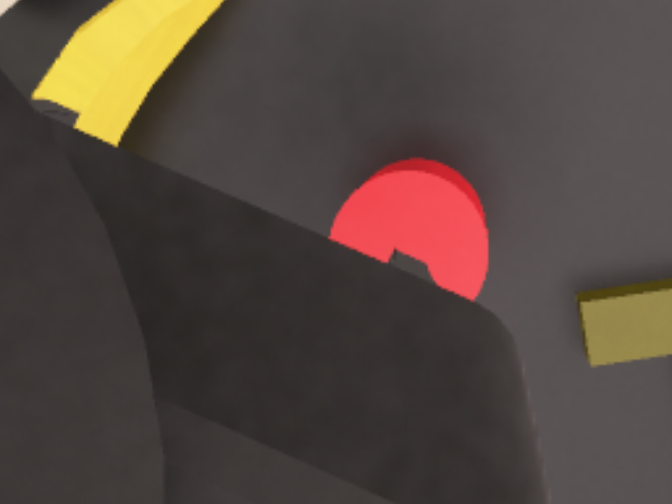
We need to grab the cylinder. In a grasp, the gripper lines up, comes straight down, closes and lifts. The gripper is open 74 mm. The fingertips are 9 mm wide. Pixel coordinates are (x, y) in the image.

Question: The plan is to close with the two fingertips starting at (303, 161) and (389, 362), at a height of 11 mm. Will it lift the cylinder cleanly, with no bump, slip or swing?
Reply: No
